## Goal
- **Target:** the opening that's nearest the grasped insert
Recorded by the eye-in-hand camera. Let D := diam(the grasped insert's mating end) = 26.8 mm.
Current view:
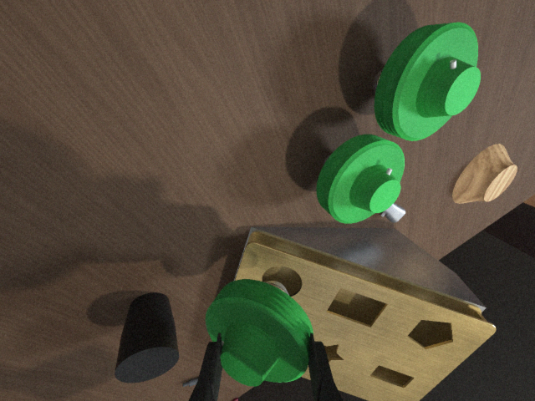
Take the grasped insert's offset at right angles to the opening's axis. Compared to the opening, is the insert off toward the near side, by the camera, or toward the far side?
Toward the near side, 9.0 mm.
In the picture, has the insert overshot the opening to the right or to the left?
It has overshot to the left.
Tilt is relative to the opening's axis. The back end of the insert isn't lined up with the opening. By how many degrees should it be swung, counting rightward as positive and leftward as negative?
+12°
